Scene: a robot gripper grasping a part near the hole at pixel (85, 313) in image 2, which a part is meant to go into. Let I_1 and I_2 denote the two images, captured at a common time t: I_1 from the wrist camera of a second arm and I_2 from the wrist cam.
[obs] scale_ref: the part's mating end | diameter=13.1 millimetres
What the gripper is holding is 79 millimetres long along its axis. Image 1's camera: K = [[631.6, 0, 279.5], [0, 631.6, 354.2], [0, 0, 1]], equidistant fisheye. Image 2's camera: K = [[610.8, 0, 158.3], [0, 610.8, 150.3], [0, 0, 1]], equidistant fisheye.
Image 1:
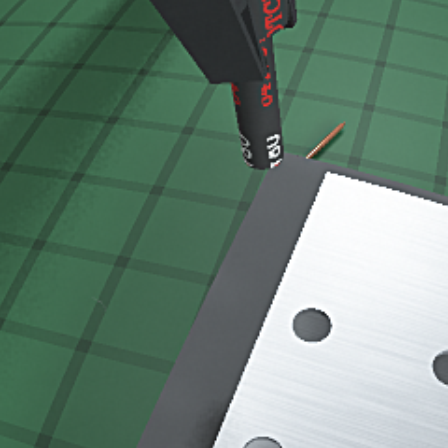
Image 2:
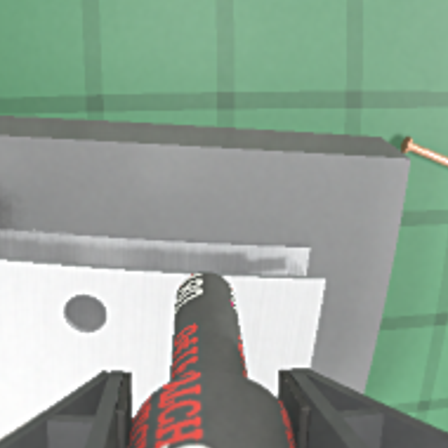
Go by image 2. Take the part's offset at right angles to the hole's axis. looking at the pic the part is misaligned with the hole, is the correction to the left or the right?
to the left
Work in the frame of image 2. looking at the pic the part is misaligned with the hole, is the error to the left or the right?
to the right
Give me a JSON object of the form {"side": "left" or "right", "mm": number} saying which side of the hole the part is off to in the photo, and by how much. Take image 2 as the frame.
{"side": "right", "mm": 29}
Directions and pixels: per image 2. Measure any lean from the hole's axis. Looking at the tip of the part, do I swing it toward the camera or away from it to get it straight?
Toward
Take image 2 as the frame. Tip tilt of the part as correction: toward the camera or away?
As correction, the tip should be tilted 4.7° toward the camera.
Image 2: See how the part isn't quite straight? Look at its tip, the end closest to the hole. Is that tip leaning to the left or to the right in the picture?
Right
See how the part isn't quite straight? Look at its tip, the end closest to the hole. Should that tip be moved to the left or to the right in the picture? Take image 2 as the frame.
Left
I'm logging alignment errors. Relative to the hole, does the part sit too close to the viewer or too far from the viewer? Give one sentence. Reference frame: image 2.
It sits too close to the viewer.
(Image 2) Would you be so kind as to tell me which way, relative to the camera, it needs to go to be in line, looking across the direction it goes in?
Away from the camera
